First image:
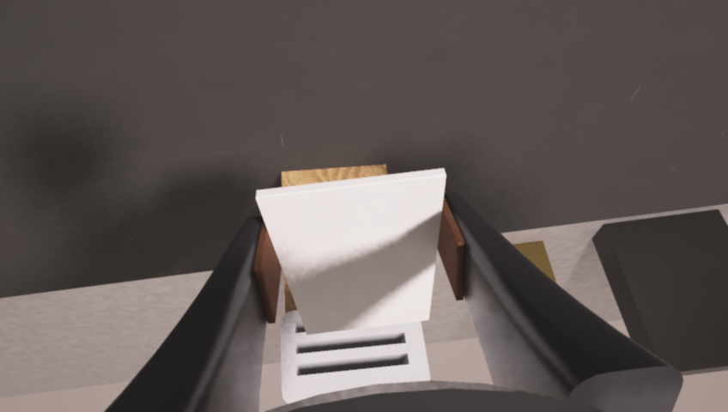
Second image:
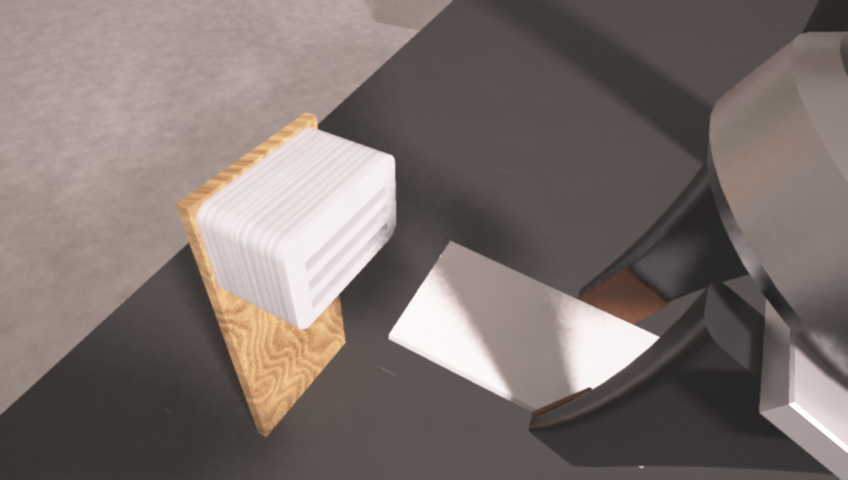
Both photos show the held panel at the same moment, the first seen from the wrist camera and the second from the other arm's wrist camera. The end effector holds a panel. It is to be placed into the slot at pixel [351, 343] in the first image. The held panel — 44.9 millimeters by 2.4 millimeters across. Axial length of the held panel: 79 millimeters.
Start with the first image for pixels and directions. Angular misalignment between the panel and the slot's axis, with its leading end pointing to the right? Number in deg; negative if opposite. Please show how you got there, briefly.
Leading end at (367, 324)
50 mm back along its center line: (358, 249)
If it were straight, that would be at (374, 272)
The difference has a component of 15.7 px to the left
At about 3.57 px/mm, that's 15.7 / 3.57 = 4.4 mm
Its back end leans asin(4.4 / 50) = 5° that way, so its leading end points to the right
Answer: 5
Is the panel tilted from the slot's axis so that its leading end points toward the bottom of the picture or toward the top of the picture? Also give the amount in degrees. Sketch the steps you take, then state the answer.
Leading end at (367, 324)
50 mm back along its center line: (358, 249)
If it were straight, that would be at (374, 272)
The difference has a component of 24.0 px toward the top of the picture
At about 3.3 px/mm, that's 24.0 / 3.3 = 7.3 mm
Its back end leans asin(7.3 / 50) = 8° that way, so its leading end points toward the bottom of the picture
Answer: 8° down
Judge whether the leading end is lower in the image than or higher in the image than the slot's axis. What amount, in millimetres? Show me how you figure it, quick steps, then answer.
Leading end at (367, 324), slot at (351, 343)
Gap along the axis ≈ 32.0 mm
Pushed straight in, it lands at (364, 345)
Its miss has a component of 2.7 px toward the bottom of the picture
Scale that way ≈ 2.36 px/mm
Offset = 2.7 / 2.36 = 1.1 mm
Answer: 1.1 mm lower
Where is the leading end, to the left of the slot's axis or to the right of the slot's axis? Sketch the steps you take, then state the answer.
Leading end at (367, 324), slot at (351, 343)
Gap along the axis ≈ 32.0 mm
Pushed straight in, it lands at (364, 345)
Its miss has a component of 13.6 px to the right
Scale that way ≈ 2.34 px/mm
Offset = 13.6 / 2.34 = 5.8 mm
Answer: Right
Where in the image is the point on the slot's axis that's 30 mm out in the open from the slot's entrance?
(351, 322)
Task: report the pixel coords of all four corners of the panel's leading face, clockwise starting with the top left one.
(306, 328), (427, 314), (428, 320), (307, 335)
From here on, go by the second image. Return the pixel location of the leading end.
(421, 285)
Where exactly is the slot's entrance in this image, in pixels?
(350, 244)
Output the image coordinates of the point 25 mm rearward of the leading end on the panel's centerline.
(492, 320)
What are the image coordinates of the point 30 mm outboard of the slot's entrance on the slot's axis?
(424, 276)
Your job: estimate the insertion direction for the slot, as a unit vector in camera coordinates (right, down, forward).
[-0.87, -0.35, 0.36]
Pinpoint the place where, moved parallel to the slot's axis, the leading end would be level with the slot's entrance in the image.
(340, 250)
